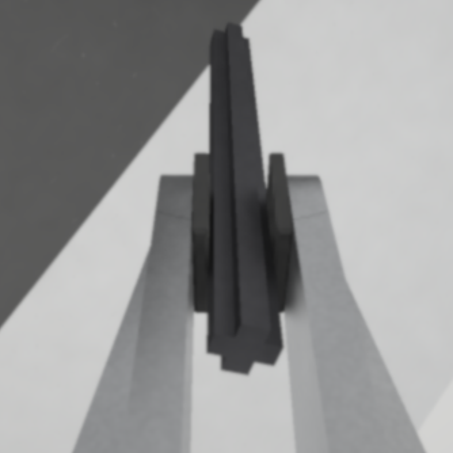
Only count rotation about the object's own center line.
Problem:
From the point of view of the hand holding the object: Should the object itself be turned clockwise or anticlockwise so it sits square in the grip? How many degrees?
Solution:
16° anticlockwise
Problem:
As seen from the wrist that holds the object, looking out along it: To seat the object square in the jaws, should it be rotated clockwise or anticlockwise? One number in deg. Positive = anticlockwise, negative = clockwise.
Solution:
16
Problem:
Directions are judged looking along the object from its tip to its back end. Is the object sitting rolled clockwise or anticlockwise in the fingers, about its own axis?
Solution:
anticlockwise
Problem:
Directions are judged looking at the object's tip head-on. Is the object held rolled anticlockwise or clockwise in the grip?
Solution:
anticlockwise
